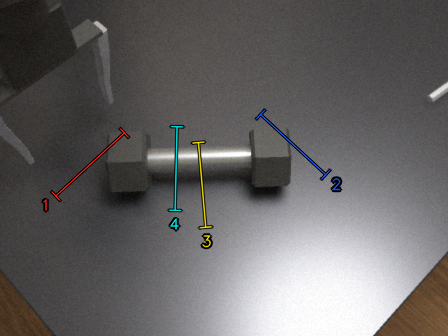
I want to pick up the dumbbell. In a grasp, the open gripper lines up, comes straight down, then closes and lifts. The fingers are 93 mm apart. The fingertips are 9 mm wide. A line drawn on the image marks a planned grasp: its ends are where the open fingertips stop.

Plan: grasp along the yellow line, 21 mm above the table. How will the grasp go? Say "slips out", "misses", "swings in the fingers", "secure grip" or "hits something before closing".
secure grip
